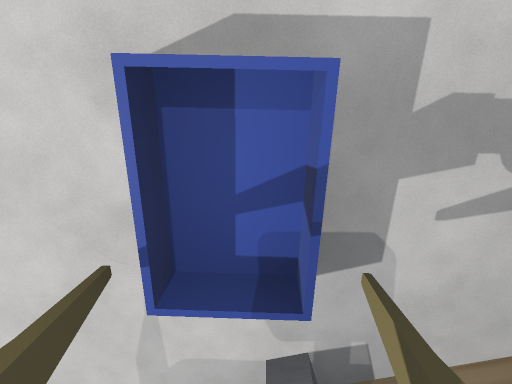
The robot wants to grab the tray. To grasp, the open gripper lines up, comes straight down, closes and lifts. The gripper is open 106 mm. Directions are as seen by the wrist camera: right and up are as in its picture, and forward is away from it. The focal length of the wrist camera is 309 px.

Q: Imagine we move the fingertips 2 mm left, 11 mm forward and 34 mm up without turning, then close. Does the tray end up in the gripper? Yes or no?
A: Yes
